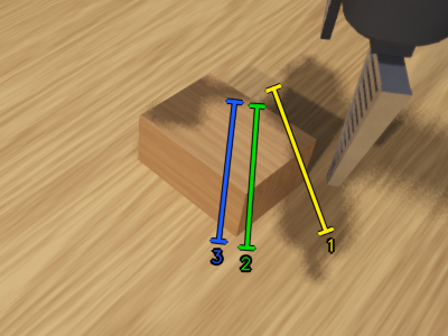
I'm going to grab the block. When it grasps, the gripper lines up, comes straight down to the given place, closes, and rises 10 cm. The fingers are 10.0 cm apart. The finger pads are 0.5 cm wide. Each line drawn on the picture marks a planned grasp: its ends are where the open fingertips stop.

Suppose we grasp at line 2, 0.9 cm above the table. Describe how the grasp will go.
It slips out as the fingers close.
